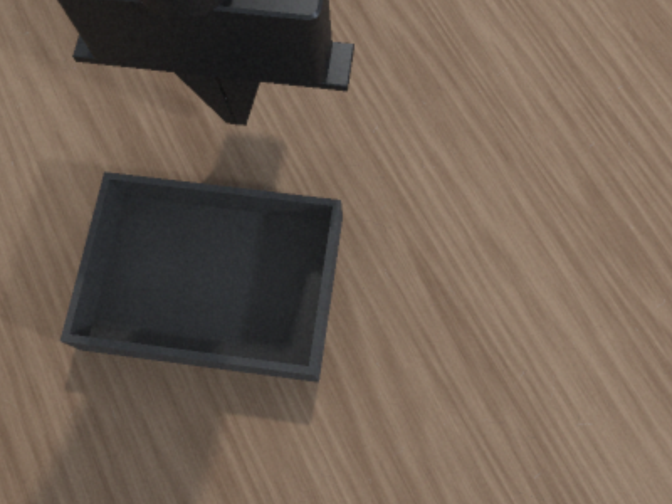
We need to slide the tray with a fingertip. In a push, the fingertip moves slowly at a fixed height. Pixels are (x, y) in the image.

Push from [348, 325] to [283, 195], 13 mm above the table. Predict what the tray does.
It slides, and turns counterclockwise by about 30° (seen from above).
